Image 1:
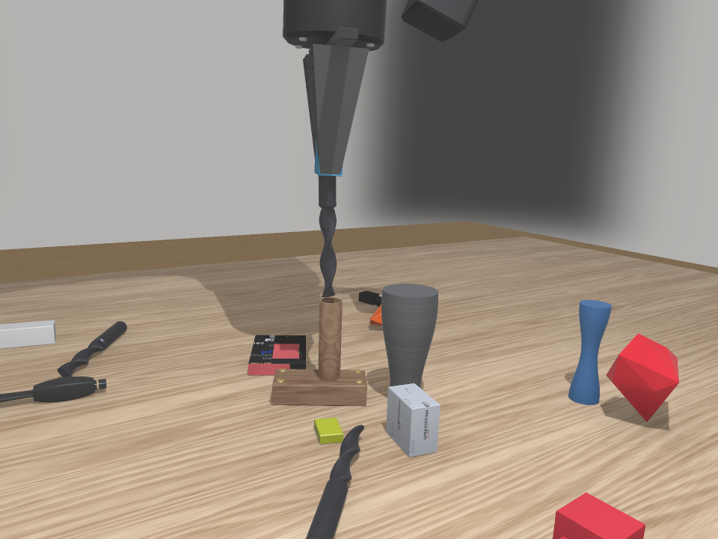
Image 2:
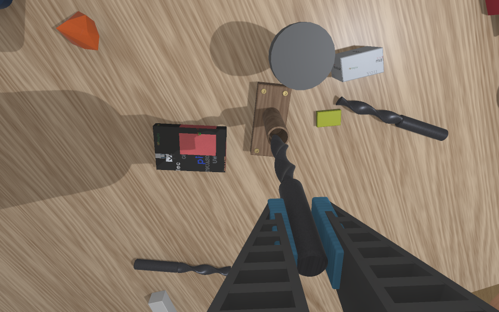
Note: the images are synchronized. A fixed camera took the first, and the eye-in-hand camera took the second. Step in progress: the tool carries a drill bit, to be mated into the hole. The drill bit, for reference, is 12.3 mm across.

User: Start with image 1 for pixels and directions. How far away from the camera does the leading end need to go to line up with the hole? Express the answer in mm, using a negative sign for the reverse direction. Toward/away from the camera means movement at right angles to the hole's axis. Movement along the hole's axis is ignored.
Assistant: -0.4
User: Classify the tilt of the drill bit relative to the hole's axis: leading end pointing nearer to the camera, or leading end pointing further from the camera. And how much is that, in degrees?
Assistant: 0°
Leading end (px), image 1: (328, 295)
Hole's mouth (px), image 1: (331, 300)
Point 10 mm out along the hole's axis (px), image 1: (331, 287)
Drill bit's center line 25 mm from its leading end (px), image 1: (328, 261)
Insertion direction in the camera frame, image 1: [-0.03, 0.98, 0.22]
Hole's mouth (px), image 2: (278, 137)
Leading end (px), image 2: (278, 141)
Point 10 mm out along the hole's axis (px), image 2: (280, 142)
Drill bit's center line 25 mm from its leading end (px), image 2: (281, 155)
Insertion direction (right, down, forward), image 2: [-0.02, -0.40, 0.92]
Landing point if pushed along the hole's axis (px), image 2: (277, 139)
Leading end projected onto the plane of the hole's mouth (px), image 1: (328, 300)
